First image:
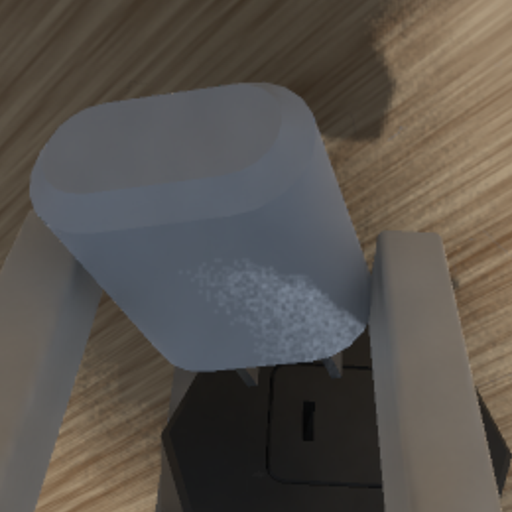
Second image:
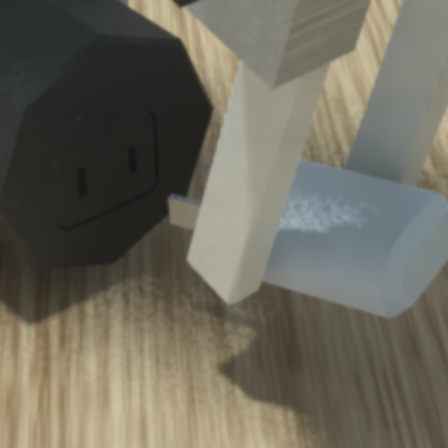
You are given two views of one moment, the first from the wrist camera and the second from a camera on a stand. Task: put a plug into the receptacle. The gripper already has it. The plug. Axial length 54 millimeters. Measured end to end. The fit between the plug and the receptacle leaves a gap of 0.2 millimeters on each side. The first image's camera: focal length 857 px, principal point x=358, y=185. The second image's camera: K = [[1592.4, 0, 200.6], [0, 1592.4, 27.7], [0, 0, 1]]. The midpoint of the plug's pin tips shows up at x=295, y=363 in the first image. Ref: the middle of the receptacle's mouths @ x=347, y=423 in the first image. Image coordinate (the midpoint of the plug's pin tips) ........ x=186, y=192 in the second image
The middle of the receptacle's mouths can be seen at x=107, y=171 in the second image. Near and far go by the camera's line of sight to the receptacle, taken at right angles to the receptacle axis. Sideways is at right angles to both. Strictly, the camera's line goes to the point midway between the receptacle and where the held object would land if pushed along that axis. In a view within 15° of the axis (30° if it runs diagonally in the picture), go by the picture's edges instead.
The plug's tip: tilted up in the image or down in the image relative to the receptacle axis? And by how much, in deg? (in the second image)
18 degrees down

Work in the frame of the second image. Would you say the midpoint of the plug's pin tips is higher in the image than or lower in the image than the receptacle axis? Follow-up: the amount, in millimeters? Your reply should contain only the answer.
6.0 mm higher

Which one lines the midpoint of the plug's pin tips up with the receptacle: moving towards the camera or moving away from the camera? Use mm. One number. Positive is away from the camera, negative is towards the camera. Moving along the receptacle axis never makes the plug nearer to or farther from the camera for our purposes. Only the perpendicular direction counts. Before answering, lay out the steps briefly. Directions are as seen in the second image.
The second image: tip at x=186, y=192, receptacle at x=107, y=171
The first image: tip at x=295, y=363, receptacle at x=347, y=423
Let g be the gap along the axis, d the offset away from the second image's camera, and s the offset downward in the second image
s ≈ -6.0 mm
In the second image it looks 15.6 mm out along the axis: 0.72 g + 0.7 d + 0.01 s = 15.6
In the first image it looks -10.4 mm across the axis (right is positive): -0.87 d + 0.5 s = -10.4
Solving: g = 13.5 mm, d = 8.5 mm
Answer: -8.5

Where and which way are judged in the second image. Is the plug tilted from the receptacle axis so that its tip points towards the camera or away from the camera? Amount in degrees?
11 degrees towards
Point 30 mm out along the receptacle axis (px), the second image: x=196, y=238
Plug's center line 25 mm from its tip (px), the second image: x=293, y=221
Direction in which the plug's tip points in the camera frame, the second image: [-0.85, -0.18, 0.49]
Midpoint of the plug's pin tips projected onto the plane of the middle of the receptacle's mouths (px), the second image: x=147, y=164
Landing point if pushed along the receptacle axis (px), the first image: x=285, y=403

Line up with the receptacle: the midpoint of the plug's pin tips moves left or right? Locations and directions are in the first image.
Right

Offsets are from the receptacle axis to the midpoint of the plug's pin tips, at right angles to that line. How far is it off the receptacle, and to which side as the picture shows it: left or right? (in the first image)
10.4 mm to the left
